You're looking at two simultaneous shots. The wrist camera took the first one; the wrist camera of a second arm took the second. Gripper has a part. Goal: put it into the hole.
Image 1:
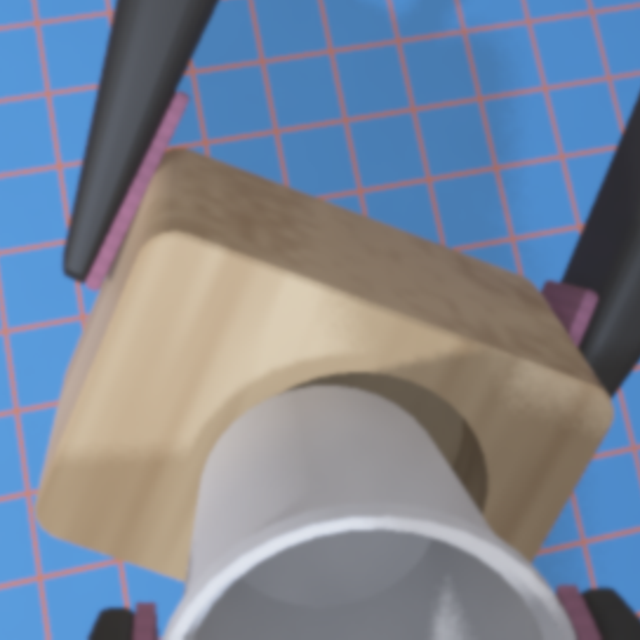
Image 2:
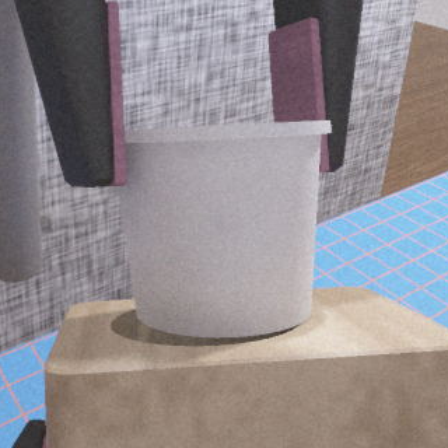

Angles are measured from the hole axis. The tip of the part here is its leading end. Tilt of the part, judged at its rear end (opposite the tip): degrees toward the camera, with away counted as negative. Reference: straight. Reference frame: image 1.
3°
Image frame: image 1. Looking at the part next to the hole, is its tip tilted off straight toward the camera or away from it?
Its tip is tilted off away from the camera.
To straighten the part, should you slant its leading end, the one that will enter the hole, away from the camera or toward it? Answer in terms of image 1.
toward
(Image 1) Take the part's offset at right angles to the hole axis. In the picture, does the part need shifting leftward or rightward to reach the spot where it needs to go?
It needs shifting rightward.
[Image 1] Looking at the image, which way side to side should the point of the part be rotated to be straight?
Right
